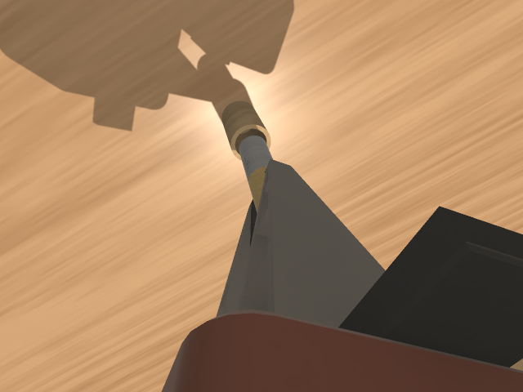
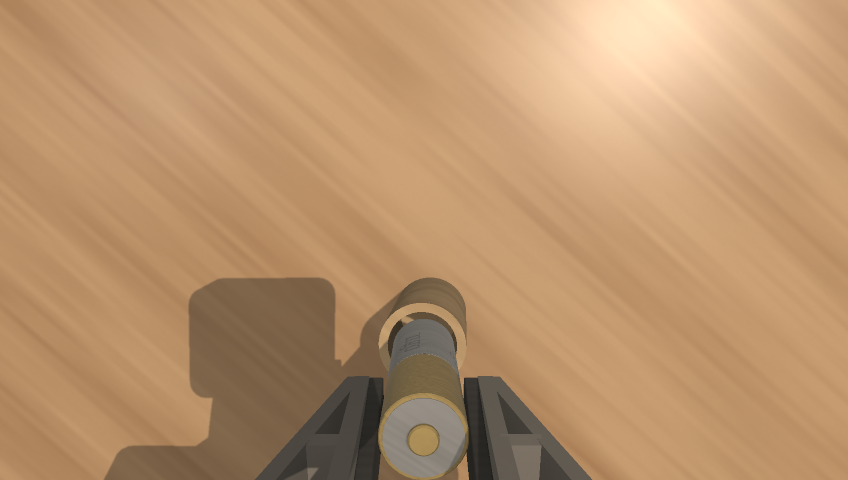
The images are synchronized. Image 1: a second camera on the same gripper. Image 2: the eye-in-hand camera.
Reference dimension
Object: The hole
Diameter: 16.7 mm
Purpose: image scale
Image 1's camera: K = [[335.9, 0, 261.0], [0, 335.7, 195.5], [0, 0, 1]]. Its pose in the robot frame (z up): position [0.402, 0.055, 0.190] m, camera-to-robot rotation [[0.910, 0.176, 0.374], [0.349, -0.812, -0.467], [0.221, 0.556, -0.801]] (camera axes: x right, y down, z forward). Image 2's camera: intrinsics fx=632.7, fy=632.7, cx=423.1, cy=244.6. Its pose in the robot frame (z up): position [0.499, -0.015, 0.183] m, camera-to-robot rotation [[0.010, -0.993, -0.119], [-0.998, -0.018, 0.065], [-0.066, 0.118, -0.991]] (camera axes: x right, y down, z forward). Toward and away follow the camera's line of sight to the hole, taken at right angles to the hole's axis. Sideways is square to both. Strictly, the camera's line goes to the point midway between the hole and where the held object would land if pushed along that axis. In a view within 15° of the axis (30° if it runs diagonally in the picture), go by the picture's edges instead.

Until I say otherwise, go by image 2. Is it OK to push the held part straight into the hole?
Not yet. Swing the held part's back end 4° left, pivoting on its tip. Then slide it straight in.
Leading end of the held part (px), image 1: (252, 147)
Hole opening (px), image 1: (251, 143)
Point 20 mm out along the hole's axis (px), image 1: (259, 162)
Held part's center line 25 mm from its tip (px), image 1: (262, 175)
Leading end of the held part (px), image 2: (423, 348)
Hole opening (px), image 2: (422, 346)
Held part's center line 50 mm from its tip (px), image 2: (423, 438)
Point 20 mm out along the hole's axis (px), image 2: (415, 372)
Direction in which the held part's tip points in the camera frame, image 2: [0.00, -0.12, 0.99]
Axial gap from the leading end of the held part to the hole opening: 3.2 mm
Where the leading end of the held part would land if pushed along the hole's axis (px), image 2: (424, 344)
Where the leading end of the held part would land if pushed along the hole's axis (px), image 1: (251, 145)
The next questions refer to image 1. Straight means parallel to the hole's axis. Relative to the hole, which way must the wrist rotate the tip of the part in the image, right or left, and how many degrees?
Left, 3 degrees
